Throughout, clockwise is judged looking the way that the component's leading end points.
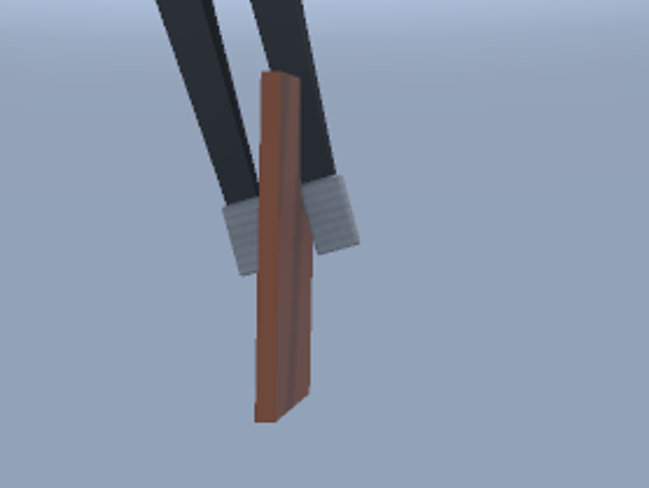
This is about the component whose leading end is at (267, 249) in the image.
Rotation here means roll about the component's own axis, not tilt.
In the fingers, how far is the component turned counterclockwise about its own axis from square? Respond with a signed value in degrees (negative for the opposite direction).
16.4
